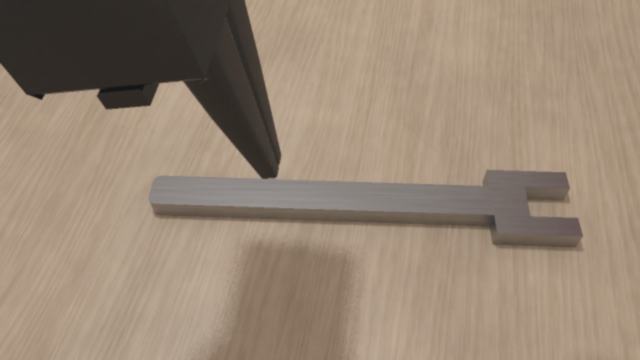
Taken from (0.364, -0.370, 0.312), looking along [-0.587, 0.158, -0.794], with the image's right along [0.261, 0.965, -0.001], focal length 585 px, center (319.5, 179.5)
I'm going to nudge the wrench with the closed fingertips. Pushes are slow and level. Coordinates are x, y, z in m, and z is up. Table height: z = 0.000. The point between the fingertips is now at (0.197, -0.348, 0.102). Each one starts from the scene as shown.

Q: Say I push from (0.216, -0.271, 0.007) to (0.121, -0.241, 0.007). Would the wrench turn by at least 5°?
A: Yes

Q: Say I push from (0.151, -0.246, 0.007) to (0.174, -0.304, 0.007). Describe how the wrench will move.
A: It slides along with almost no turn.
